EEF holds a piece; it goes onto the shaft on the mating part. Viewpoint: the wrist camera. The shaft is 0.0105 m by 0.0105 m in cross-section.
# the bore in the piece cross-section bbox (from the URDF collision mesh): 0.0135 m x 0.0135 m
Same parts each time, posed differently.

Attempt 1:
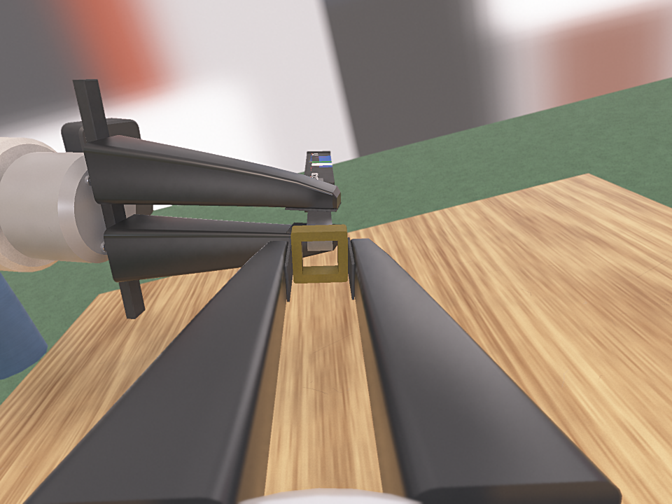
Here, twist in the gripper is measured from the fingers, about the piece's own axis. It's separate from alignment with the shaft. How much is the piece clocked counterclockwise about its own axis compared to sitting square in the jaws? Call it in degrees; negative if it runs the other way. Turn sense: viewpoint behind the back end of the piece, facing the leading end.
0

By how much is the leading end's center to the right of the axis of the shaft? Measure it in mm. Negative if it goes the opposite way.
0

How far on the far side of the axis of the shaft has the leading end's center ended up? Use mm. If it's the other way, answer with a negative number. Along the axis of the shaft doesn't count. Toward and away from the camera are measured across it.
0

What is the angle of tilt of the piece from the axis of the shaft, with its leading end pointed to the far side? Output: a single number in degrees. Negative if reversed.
0

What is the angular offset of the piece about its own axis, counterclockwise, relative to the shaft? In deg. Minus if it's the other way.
0

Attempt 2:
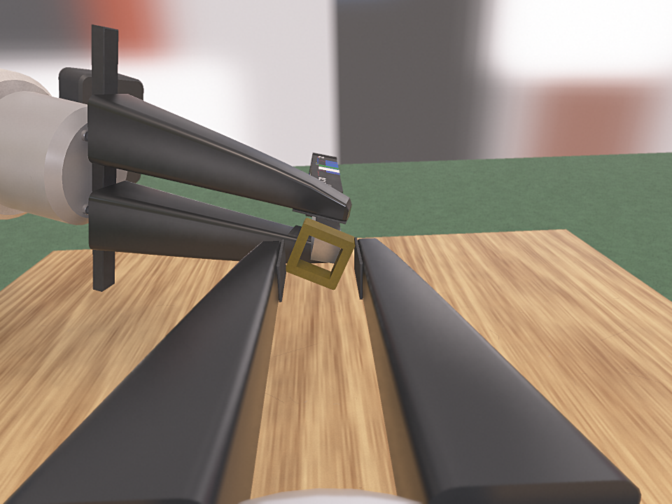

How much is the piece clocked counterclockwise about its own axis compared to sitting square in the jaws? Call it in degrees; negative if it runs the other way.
-23

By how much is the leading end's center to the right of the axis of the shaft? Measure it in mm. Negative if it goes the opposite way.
-2

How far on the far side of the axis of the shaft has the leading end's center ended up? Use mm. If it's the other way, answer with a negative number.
0

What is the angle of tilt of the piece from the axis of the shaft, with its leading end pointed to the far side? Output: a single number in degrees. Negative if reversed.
1

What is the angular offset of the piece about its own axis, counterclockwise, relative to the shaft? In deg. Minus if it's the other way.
-11

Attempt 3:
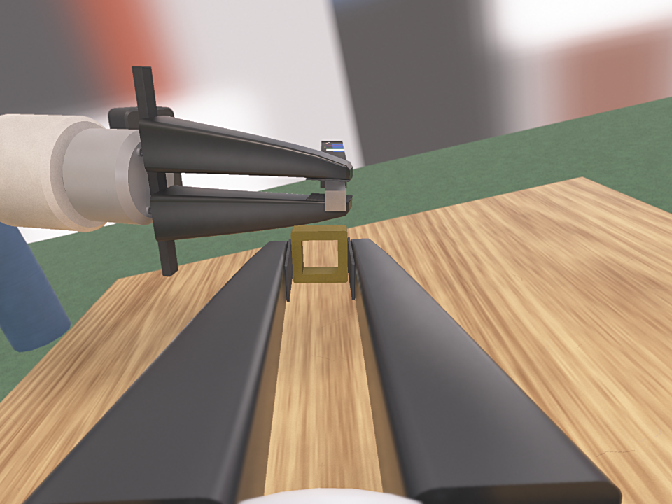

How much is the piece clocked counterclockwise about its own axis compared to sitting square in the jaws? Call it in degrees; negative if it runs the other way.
0

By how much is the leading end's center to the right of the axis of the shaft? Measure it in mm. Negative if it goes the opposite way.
-7

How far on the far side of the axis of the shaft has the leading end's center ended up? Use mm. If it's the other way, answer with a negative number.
5

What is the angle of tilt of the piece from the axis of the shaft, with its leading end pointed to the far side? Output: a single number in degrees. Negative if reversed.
2

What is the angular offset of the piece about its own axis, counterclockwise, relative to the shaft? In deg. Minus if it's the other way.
1

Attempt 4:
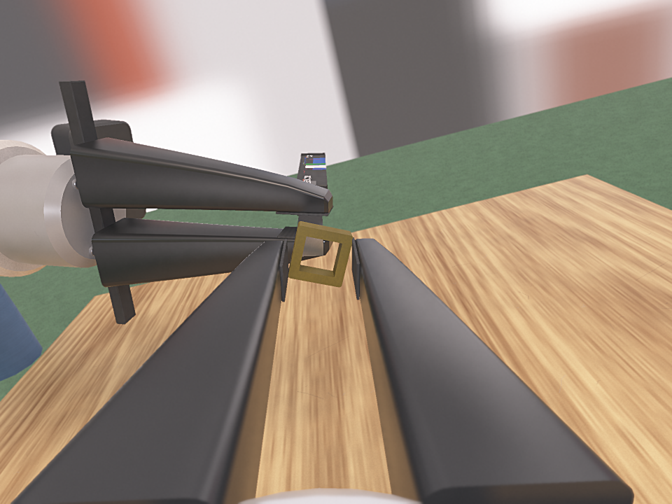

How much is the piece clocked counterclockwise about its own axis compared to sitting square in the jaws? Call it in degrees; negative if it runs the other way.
-14

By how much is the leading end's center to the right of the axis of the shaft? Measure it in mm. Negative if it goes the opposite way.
4

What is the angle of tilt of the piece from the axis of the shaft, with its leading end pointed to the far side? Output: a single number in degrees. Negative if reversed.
6

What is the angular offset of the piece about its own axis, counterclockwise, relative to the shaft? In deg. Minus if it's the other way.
-14
